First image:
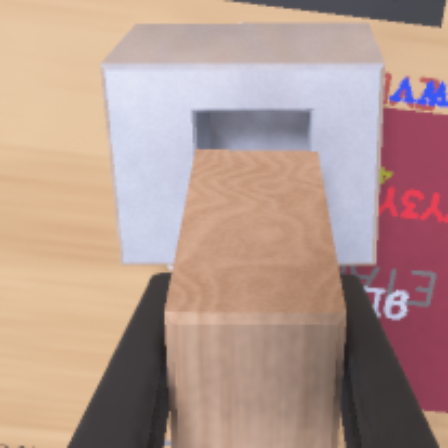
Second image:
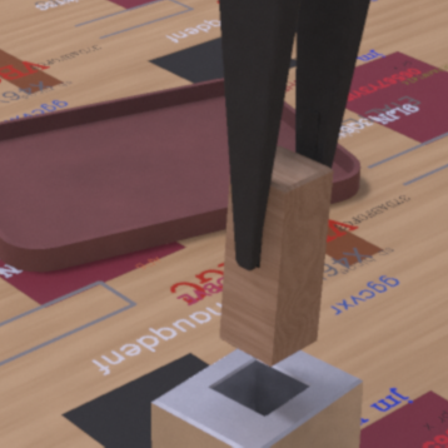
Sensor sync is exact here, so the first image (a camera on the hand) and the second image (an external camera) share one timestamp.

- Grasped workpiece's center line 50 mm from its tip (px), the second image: (280, 190)
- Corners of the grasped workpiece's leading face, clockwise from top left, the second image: (223, 341), (265, 318), (312, 343), (270, 366)
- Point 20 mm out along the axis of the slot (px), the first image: (249, 206)
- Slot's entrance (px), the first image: (254, 168)
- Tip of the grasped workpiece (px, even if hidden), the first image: (256, 205)
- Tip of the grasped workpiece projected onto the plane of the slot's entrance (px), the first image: (259, 175)
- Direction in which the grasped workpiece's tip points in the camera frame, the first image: [-0.03, -0.49, 0.87]

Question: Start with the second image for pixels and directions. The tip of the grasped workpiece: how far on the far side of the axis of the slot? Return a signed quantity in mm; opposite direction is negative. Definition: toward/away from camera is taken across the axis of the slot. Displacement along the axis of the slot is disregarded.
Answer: 0
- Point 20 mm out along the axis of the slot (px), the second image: (262, 328)

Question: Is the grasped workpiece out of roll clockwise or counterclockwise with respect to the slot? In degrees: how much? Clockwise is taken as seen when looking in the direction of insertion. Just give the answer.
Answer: Clockwise, 1.5 degrees
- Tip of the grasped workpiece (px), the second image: (268, 342)
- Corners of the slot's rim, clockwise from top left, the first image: (195, 112), (310, 112), (309, 220), (200, 220)
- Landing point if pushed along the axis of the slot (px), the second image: (266, 386)
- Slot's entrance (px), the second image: (260, 385)

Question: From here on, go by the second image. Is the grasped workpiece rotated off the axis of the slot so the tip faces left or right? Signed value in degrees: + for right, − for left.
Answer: -2.4
